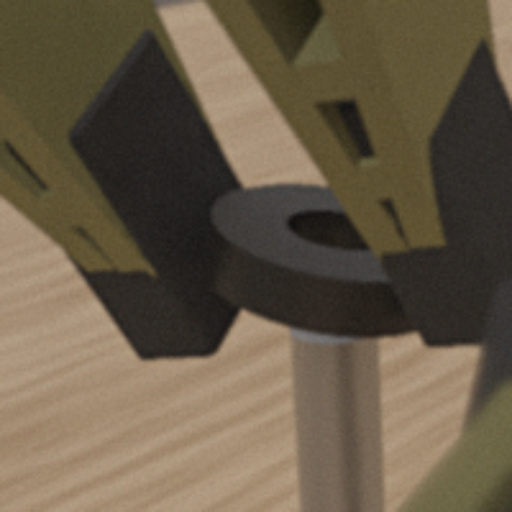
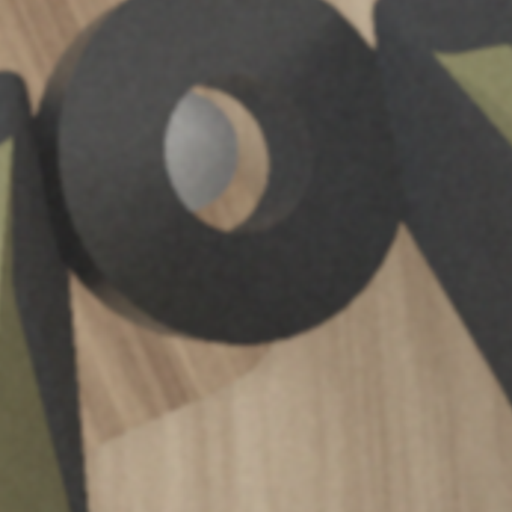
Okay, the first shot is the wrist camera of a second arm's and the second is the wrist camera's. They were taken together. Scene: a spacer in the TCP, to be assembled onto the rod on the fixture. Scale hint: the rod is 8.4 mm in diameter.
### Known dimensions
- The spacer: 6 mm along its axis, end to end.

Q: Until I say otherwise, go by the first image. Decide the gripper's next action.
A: Swing the spacer's tail end 11 degrees left and 5 degrees farther from the camera, pivoting on its leading end. Shift the spacer 1 mm farther from the camera. Then push it straight on.
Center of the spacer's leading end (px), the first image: (329, 285)
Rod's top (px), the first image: (334, 328)
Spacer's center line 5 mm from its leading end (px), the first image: (337, 235)
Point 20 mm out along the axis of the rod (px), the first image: (324, 118)
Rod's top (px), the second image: (178, 151)
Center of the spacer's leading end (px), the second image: (199, 160)
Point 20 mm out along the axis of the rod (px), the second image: (267, 139)
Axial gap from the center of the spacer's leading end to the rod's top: 4 mm
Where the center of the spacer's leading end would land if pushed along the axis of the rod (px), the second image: (183, 162)
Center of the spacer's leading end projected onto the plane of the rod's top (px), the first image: (331, 331)
